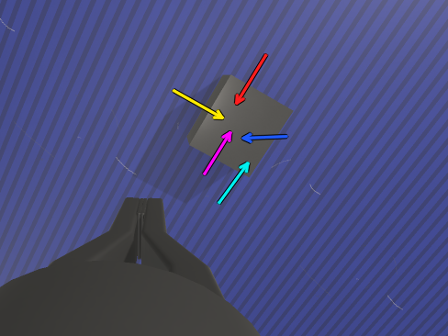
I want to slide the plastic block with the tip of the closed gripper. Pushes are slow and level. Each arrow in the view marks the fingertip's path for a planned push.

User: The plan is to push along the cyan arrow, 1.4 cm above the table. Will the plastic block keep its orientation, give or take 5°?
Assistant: No

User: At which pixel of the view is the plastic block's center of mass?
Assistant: (235, 124)
